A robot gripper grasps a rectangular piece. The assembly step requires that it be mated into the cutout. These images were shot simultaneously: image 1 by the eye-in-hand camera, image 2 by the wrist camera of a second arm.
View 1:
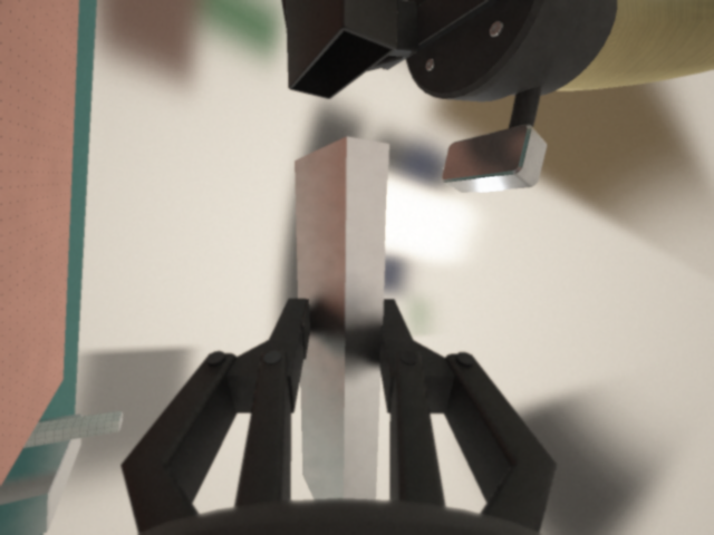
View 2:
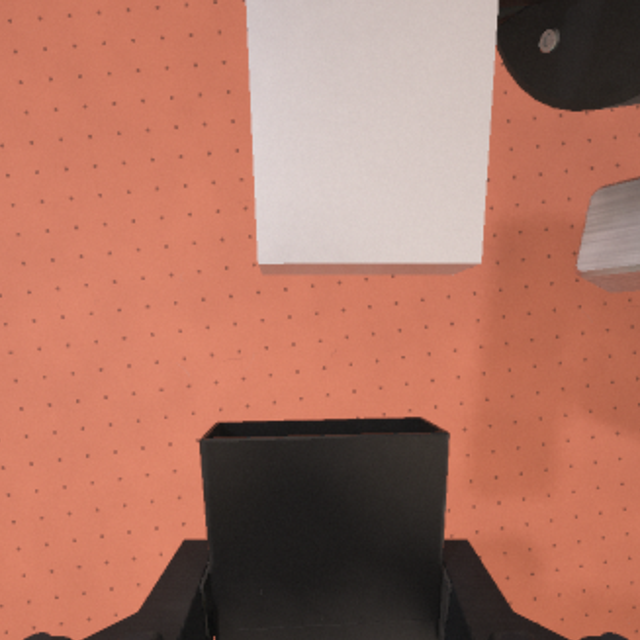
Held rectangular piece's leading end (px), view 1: (335,153)
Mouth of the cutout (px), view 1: (334,72)
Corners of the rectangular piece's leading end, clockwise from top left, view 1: (294,160), (346,136), (389,143), (327,164)
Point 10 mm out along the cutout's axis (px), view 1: (334,103)
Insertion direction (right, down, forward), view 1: [0.01, -0.98, -0.19]
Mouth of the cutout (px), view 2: (323,426)
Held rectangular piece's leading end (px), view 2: (365,269)
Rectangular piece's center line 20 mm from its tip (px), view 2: (366,148)
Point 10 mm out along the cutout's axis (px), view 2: (322,374)
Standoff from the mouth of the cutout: 0.029 m
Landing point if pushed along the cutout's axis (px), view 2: (364,422)
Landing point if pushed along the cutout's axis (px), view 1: (335,56)
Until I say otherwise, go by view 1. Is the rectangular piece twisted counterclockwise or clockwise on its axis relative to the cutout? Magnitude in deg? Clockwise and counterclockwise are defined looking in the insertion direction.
0°
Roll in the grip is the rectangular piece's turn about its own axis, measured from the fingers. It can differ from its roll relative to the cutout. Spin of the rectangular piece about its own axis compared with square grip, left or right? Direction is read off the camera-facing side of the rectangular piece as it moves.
Right
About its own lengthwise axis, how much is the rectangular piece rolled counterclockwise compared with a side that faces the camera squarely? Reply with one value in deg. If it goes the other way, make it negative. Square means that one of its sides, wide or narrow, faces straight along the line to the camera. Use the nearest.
-29
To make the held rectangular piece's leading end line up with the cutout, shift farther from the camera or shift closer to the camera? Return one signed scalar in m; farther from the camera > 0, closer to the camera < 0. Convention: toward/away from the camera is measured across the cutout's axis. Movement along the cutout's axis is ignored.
0.010
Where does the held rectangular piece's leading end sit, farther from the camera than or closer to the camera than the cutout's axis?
Closer
